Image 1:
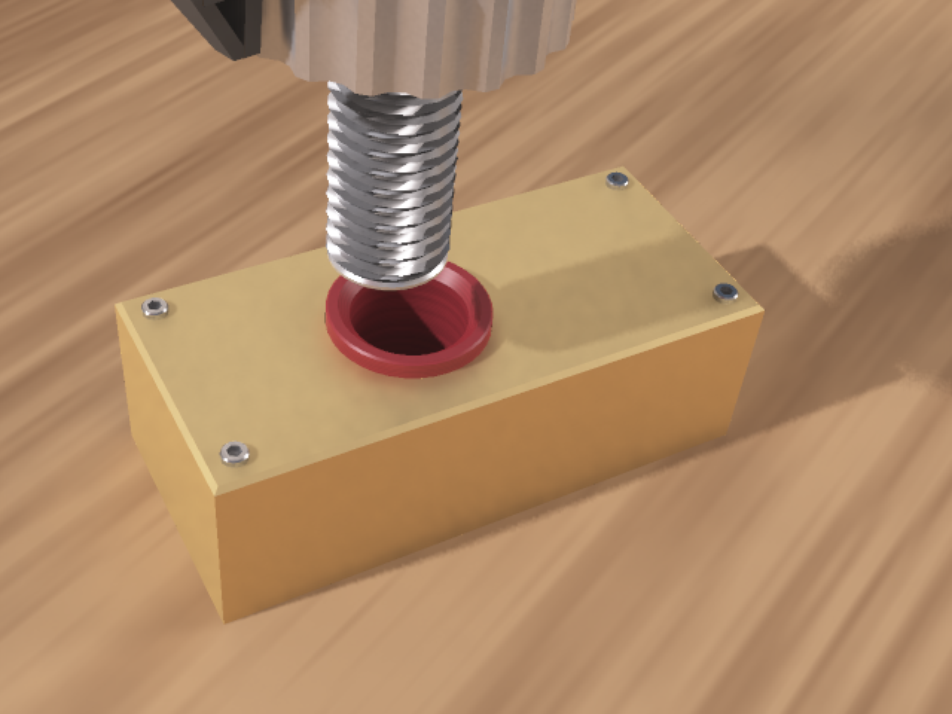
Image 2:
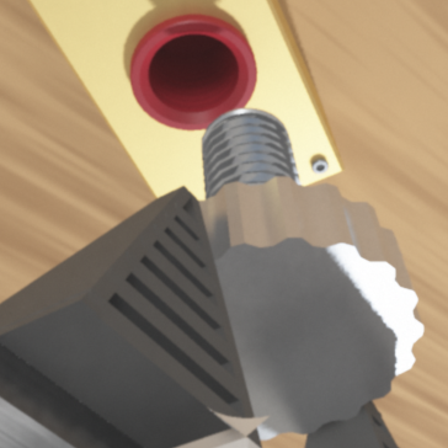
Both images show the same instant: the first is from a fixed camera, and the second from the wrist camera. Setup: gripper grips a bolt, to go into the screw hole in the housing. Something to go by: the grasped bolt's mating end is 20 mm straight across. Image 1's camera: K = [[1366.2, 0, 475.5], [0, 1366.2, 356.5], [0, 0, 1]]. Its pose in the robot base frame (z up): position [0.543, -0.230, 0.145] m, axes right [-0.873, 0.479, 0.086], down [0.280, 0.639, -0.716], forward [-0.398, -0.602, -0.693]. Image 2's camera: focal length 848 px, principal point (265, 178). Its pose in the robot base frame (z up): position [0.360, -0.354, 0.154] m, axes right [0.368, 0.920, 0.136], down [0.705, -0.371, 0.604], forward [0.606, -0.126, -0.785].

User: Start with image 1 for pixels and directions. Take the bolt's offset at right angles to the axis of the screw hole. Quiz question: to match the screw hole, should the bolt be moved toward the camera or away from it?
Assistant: Away from it

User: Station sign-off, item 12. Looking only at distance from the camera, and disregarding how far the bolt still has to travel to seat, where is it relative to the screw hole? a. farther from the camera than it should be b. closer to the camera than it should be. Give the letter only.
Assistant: b

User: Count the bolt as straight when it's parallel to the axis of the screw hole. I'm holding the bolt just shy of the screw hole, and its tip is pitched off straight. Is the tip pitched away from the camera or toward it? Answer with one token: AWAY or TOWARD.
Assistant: TOWARD

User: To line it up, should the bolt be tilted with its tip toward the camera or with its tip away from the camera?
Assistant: Tilt it 1.7° with its tip away from the camera.

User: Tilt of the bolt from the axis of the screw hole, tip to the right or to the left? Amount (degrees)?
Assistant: Right, 0.1°
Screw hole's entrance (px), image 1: (409, 305)
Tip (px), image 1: (387, 254)
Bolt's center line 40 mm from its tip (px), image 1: (399, 27)
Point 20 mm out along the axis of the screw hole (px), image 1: (416, 214)
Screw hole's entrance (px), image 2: (194, 78)
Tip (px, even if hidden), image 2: (245, 143)
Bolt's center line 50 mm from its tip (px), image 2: (271, 312)
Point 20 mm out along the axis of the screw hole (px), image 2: (201, 127)
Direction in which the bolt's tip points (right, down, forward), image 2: [-0.11, -0.60, 0.79]
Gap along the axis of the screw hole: 20 mm
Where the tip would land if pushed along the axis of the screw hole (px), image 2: (235, 96)
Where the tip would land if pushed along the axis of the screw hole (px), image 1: (382, 343)
